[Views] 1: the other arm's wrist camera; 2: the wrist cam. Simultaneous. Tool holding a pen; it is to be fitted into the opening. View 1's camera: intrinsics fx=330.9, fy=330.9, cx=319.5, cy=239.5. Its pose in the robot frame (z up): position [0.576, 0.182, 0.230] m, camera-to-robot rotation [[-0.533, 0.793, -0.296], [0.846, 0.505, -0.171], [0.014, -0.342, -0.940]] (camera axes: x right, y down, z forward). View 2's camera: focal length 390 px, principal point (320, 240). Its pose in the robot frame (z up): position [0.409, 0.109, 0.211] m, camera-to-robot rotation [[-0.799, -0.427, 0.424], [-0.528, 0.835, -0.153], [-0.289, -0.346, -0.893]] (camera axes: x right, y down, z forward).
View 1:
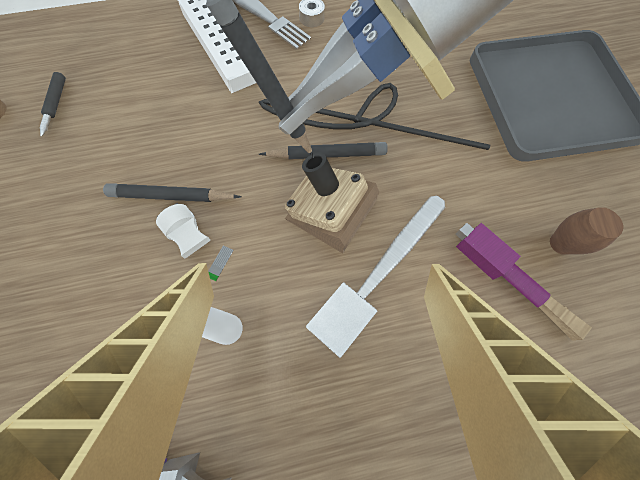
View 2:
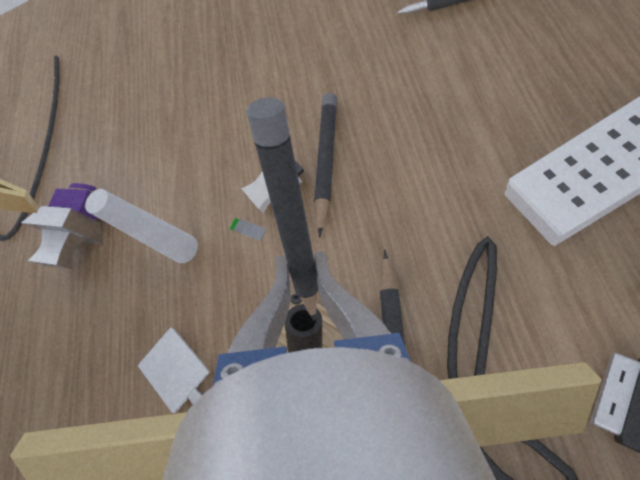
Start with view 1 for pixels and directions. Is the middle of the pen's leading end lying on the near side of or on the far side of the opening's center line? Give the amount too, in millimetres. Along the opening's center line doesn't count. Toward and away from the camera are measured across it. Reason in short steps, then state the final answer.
View 1: leading end at (313, 157), opening at (313, 162)
View 2: leading end at (314, 319), opening at (303, 320)
Let g be the gap along the axis, d the offset away from view 1's camera, and s the offset to the right in view 1
s ≈ 1.3 mm
In view 1 it looks 3.0 mm out along the axis: 0.8 g + 0.6 d = 3.0
In view 2 it looks 4.9 mm across the axis (right is positive): 0.97 d + 0.22 s = 4.9
Solving: g = 0.2 mm, d = 4.8 mm
So: far side, 4.8 mm
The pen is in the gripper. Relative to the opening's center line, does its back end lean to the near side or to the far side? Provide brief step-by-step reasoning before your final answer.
If it were straight, the pen would be seen about 54° from end-on
It's seen about 48° from end-on
Its back end leans 54 - 48 = 6° to the near side, so its leading end points to the far side
So: near side
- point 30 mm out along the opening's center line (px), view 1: (293, 125)
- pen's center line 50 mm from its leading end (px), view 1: (276, 96)
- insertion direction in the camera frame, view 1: [0.39, 0.54, 0.75]
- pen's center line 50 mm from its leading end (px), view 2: (296, 242)
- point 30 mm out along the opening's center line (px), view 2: (300, 277)
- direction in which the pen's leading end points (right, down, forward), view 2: [0.12, 0.69, 0.71]
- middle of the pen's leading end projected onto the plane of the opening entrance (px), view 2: (314, 319)
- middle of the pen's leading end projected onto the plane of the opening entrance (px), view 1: (313, 157)
